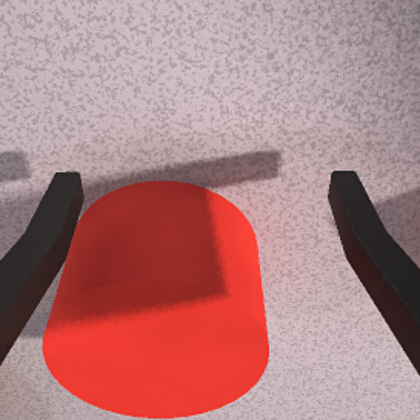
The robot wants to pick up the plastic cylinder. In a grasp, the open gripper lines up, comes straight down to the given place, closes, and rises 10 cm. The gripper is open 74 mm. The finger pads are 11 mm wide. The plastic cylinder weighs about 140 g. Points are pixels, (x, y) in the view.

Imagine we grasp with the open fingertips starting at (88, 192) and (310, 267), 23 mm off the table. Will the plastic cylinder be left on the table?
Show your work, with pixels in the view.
Way in: clear.
The fingers overlap it by 21 mm from their tips.
They only catch its edge, so the first finger pushes it aside.
Answer: Yes.
